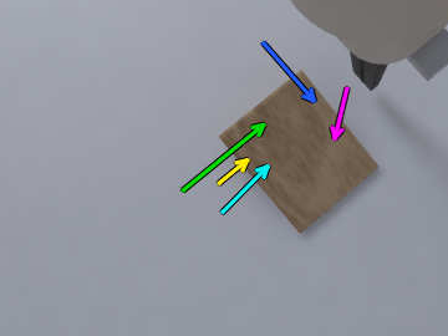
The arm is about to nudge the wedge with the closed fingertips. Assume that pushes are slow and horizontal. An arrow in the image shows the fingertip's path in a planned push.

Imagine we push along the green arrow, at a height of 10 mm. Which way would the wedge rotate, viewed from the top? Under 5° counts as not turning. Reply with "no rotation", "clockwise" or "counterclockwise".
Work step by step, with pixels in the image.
The push goes from (183, 190) to (263, 124).
In the image, it goes mostly right.
The center of mass is at (291, 142).
The push's line passes above the center of mass.
Pushing right, above the center of mass, turns it clockwise.
Answer: clockwise
